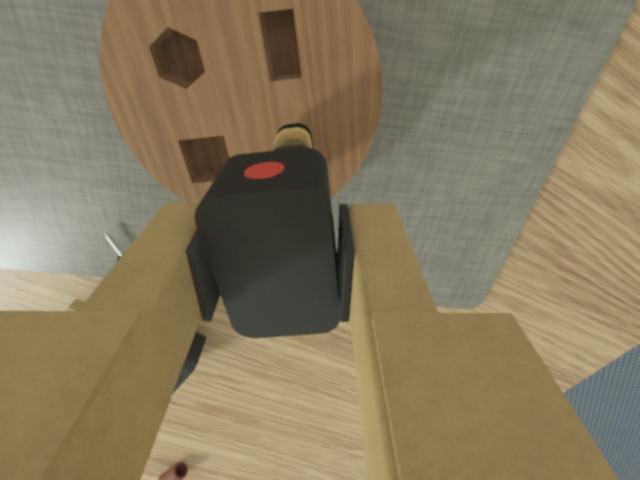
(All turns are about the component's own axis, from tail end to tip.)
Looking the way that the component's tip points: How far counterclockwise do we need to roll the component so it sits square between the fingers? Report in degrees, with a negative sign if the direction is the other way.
-7
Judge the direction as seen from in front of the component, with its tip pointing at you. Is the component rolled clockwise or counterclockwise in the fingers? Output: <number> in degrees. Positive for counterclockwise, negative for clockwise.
-7
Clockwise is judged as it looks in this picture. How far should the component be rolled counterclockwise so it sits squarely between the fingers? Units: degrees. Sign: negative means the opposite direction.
-7
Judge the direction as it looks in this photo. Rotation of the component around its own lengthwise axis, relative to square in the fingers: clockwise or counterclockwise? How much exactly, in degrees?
Counterclockwise, 7°
